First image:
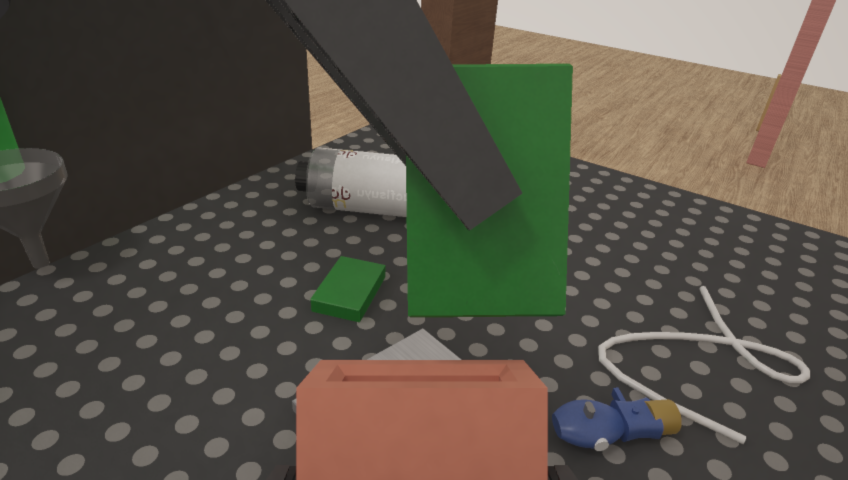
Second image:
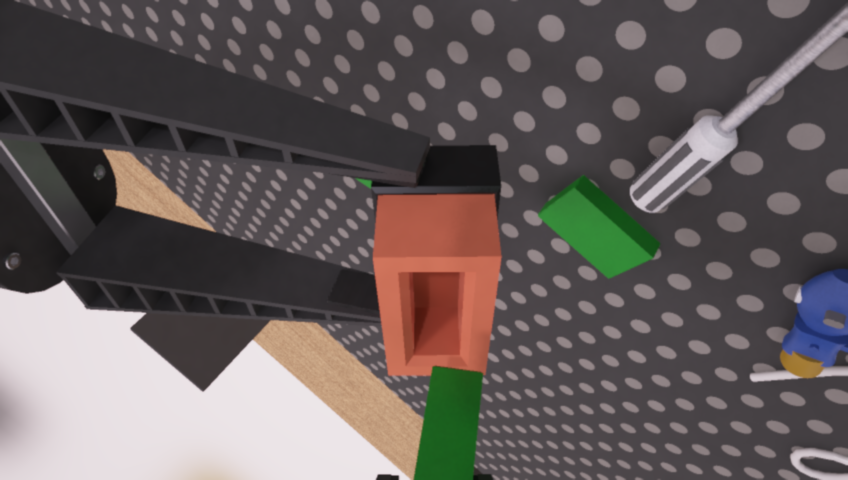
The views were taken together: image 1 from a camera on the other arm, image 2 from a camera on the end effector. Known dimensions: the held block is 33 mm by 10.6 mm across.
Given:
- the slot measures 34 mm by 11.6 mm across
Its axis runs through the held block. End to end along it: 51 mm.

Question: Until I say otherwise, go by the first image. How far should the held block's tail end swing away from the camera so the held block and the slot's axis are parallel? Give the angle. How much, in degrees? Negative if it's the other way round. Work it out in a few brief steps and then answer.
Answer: If it were straight, the held block would be seen about 83° from end-on
It's seen about 74° from end-on
Its tail end leans 83 - 74 = 9° toward the camera, so its tip points away from the camera
Final answer: 9
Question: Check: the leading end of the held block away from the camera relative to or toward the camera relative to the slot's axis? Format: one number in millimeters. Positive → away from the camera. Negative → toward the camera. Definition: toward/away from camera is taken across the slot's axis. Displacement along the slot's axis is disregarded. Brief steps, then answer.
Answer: The first image: tip at [483, 310], slot at [421, 372]
The second image: tip at [455, 403], slot at [436, 324]
Let g be the gap along the axis, d the offset away from the first image's camera, and s the offset to the right in the first image
s ≈ 13.3 mm
In the first image it looks 13.1 mm out along the axis: 0.97 g + 0.23 d - 0.01 s = 13.1
In the second image it looks 4.1 mm across the axis (right is positive): 1.0 d - 0.06 s = 4.1
Solving: g = 12.5 mm, d = 4.9 mm
Final answer: 4.9
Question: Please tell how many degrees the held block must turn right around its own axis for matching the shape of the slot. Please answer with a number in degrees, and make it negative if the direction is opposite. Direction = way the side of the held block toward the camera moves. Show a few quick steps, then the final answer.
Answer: Across its tip, its midline runs from [411, 311] to [556, 310]
Matched to the slot, that would run from [411, 311] to [556, 310]
So it's rolled about 0°
Final answer: 0
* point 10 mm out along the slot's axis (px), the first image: [421, 325]
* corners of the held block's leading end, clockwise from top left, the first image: [411, 305], [551, 304], [561, 316], [410, 317]
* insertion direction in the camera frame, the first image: [0.00, 1.00, 0.00]
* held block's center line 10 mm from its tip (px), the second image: [450, 446]
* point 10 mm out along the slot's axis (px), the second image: [437, 364]
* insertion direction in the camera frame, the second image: [0.01, -0.75, 0.67]
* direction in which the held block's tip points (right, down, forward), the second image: [0.16, -0.73, 0.66]
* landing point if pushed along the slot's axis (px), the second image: [454, 355]
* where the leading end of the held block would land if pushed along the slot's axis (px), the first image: [483, 367]
